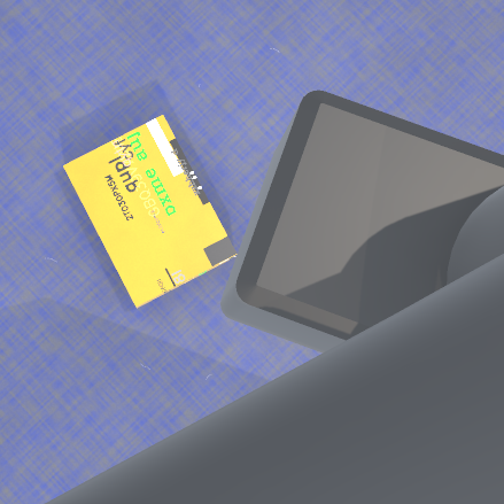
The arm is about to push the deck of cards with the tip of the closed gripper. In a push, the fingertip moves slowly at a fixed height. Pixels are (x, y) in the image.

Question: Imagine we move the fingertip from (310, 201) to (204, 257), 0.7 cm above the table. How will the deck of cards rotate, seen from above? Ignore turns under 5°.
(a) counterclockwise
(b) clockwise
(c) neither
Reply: b
